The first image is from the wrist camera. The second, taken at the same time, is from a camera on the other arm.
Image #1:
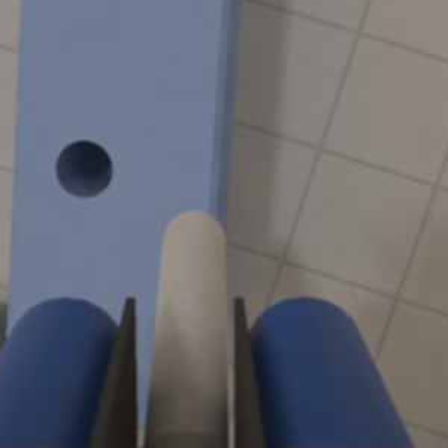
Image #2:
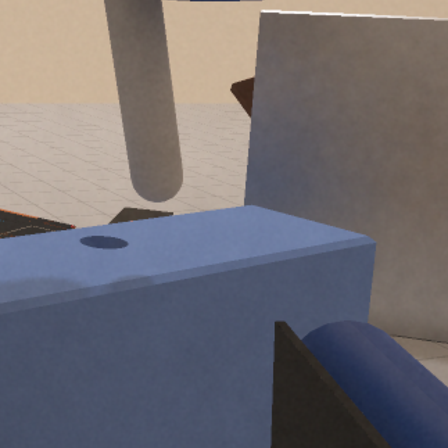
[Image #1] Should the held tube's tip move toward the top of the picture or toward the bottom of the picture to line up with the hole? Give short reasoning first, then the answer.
Tip at [195, 225], hole at [84, 169]
Gap along the axis ≈ 12.1 mm
Pushed straight in, it lands at [201, 208]
Its miss has a component of 36.8 px toward the bottom of the picture
Scale that way ≈ 6.63 px/mm
Offset = 36.8 / 6.63 = 5.6 mm
=> Up
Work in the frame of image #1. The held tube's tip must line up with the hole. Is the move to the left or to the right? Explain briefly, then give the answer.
Tip at [195, 225], hole at [84, 169]
Gap along the axis ≈ 12.1 mm
Pushed straight in, it lands at [201, 208]
Its miss has a component of 117.4 px to the right
Scale that way ≈ 6.65 px/mm
Offset = 117.4 / 6.65 = 17.7 mm
=> Left
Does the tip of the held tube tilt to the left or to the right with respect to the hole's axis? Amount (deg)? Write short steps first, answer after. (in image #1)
Tip at [195, 225]
30 mm back along its center line: [188, 377]
If it were straight, that would be at [170, 289]
The difference has a component of 16.9 px to the right
At about 9.66 px/mm, that's 16.9 / 9.66 = 1.7 mm
Its tail end leans asin(1.7 / 30) = 3° that way, so its tip points to the left
=> Left, 3 degrees
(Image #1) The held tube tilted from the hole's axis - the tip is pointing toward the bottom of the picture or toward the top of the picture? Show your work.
Tip at [195, 225]
30 mm back along its center line: [188, 377]
If it were straight, that would be at [170, 289]
The difference has a component of 93.7 px toward the bottom of the picture
At about 9.43 px/mm, that's 93.7 / 9.43 = 9.9 mm
Its tail end leans asin(9.9 / 30) = 19° that way, so its tip points toward the top of the picture
=> Up
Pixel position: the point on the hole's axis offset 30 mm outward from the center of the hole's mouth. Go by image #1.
[30, 208]
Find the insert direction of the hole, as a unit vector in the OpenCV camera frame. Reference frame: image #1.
[0.09, -0.10, 0.99]
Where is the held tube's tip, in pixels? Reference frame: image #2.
[160, 198]
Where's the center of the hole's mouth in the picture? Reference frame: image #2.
[103, 242]
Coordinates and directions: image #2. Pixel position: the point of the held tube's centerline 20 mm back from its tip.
[143, 81]
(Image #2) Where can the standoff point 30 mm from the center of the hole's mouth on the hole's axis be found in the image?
[114, 74]
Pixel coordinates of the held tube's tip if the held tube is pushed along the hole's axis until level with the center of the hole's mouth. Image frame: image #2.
[154, 272]
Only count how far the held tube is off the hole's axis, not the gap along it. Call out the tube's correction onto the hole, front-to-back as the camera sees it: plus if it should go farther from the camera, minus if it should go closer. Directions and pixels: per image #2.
+16.2 mm
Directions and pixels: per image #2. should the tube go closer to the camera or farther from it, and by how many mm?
farther from the camera, 16.2 mm
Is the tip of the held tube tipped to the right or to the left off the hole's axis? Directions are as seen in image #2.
Right
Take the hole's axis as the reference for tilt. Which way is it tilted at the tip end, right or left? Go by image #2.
right
